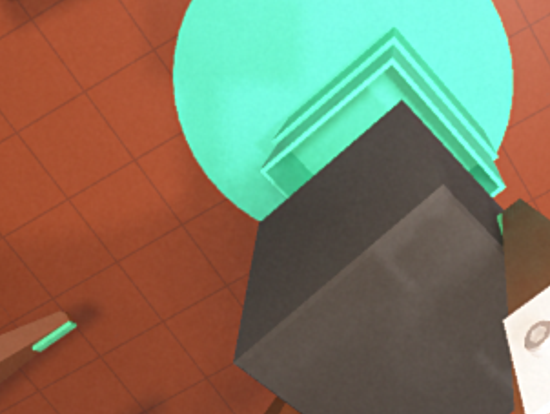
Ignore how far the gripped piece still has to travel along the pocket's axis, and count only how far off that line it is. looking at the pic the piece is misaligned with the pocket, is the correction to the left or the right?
to the left
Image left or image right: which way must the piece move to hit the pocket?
Image left
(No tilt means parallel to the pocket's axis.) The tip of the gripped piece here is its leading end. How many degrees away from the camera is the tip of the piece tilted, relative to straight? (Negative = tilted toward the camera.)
-4°
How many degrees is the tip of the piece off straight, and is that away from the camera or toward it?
4°, toward the camera
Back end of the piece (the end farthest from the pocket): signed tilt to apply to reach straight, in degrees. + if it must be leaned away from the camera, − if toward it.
-4°
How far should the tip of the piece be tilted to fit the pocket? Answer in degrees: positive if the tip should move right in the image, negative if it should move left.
+8°
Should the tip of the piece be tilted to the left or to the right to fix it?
The tip should be tilted to the right.
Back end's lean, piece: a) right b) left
a
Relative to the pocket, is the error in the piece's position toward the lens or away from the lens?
Away from the lens
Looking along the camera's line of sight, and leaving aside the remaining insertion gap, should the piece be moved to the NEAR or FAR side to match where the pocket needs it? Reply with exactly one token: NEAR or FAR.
NEAR
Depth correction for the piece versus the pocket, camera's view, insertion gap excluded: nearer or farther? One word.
nearer
